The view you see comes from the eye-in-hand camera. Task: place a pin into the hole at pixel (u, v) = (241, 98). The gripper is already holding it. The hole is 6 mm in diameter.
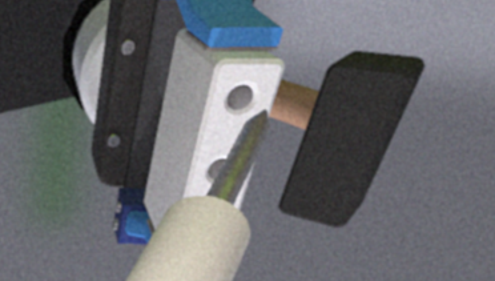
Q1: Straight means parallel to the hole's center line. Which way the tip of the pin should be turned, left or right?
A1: It should be turned to the left.
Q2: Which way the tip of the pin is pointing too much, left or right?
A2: It points too much to the right.
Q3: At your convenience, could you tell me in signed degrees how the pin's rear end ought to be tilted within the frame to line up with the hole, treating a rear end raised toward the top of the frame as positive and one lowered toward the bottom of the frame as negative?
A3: +14°
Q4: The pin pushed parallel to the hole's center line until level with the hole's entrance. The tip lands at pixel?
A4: (226, 78)
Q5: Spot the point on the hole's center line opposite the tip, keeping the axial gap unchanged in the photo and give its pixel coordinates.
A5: (281, 133)
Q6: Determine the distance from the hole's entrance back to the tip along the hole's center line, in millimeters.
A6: 26
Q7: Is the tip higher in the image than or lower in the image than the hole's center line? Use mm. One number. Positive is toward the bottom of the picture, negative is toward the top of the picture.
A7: -4
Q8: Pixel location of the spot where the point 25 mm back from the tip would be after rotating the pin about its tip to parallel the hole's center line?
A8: (319, 156)
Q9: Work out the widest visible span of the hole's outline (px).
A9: 30
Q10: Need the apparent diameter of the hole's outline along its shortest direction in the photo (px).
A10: 23
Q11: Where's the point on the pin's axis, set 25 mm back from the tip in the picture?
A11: (229, 179)
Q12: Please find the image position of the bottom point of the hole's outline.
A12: (237, 111)
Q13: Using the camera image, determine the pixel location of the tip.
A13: (265, 110)
